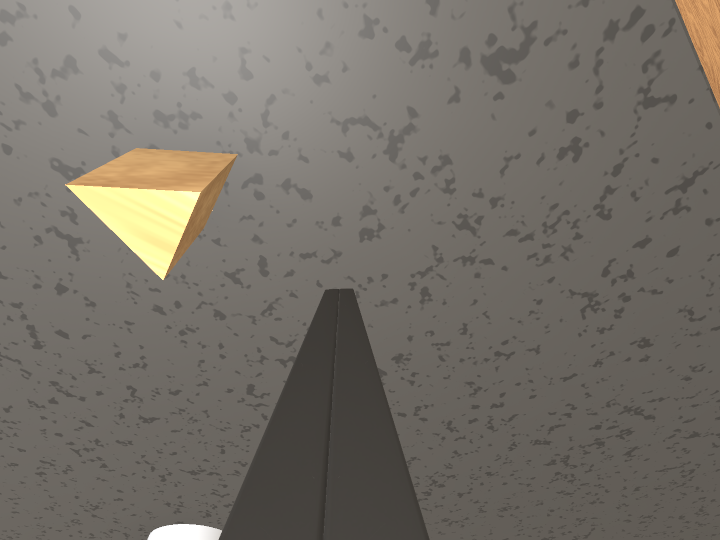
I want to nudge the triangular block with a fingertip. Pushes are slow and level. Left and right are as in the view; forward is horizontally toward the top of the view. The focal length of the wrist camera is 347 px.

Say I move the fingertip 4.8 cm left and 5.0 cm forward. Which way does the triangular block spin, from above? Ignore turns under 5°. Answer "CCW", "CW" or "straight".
CCW

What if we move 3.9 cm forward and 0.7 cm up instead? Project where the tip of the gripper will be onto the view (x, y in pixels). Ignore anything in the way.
(335, 218)

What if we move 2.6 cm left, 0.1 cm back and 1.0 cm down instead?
(281, 285)

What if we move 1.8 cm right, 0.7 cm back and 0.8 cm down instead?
(381, 299)
